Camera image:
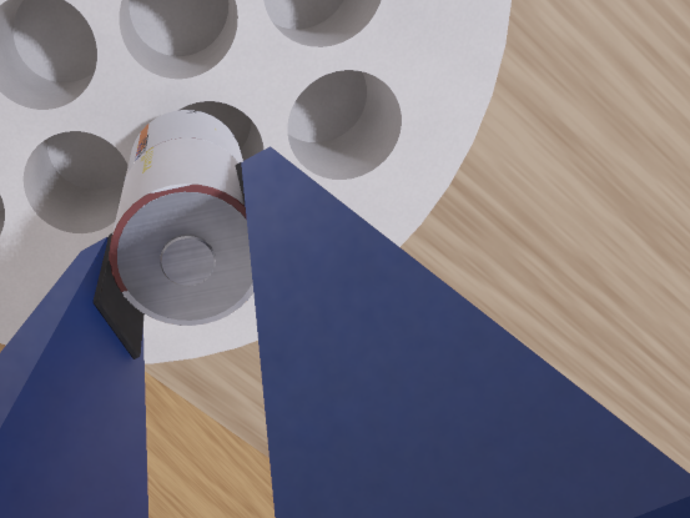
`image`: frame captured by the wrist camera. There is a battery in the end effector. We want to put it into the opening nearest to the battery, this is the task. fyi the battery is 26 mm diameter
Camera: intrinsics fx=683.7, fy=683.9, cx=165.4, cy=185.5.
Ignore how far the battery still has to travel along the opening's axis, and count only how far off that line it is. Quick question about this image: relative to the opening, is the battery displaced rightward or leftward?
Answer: It's displaced leftward.
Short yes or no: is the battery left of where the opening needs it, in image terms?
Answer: Yes
